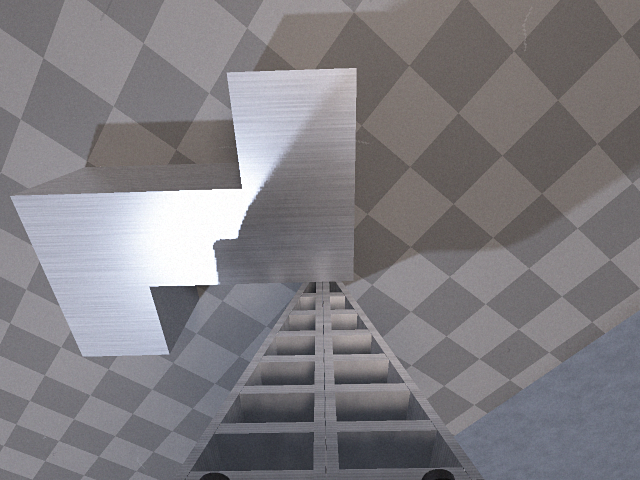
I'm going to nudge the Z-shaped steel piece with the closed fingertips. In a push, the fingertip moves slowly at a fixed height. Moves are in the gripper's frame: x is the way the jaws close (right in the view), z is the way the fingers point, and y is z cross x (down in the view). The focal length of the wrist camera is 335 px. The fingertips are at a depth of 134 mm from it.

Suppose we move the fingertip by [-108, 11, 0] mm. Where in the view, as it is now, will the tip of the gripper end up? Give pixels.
[61, 313]

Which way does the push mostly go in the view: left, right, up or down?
left

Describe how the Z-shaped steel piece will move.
It slides, and turns clockwise by about 35° (seen from above).

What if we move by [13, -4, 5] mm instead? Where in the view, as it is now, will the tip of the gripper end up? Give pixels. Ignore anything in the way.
[353, 270]

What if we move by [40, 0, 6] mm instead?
[420, 276]
